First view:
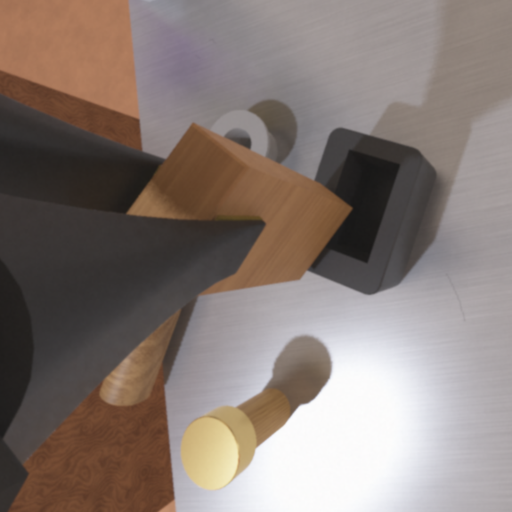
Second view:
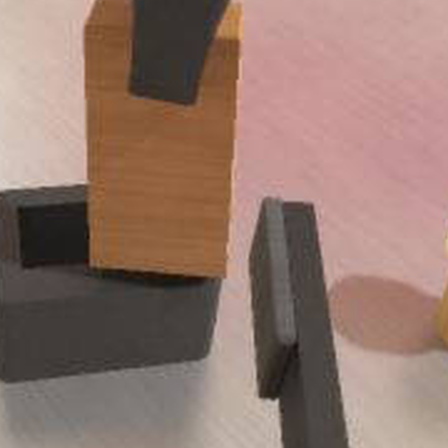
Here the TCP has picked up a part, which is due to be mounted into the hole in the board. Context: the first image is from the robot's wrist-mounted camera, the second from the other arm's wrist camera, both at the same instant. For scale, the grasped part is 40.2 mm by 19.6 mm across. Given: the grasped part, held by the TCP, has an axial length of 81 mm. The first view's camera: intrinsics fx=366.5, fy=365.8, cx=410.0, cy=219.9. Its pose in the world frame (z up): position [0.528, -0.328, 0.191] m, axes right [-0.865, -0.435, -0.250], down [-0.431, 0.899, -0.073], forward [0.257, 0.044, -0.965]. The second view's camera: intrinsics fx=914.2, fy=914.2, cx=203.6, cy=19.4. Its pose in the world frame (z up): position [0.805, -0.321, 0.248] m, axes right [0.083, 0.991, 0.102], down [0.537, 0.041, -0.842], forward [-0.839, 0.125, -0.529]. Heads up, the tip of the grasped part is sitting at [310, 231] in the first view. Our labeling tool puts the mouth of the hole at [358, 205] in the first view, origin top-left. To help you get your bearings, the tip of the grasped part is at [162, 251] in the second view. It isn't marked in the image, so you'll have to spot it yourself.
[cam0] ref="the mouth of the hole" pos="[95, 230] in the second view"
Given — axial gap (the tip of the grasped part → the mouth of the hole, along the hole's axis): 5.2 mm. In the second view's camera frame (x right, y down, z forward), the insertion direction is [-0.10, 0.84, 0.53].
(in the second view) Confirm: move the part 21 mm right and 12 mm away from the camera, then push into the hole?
Not yet. That move goes the wrong way. Swing the part's back end 4 degrees right and 5 degrees toward the camera, pivoting on its tip. Twist it 18 degrees counterclockwise, as seen from its back end. Move the part 21 mm left and 12 mm away from the camera. Then push it straight in.
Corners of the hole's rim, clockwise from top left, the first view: [349, 149], [400, 164], [367, 263], [317, 244]
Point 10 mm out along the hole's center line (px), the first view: [349, 202]
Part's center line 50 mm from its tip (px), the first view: [246, 222]
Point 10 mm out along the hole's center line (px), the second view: [96, 207]
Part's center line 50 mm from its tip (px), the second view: [164, 113]
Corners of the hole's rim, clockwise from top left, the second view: [17, 206], [161, 195], [176, 255], [21, 269]
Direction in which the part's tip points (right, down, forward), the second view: [-0.03, 0.89, 0.46]
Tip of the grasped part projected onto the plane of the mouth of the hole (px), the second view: [160, 263]
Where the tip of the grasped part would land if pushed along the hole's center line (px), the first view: [316, 231]
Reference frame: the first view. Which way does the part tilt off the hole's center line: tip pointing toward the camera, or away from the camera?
Away
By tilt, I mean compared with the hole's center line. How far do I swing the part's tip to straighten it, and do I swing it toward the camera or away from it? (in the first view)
6°, toward the camera
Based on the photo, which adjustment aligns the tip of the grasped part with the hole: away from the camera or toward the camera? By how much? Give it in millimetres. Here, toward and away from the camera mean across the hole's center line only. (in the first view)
Toward, 18 mm
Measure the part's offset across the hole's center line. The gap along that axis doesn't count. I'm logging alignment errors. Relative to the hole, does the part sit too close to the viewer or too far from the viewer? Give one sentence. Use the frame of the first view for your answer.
It sits too far from the viewer.
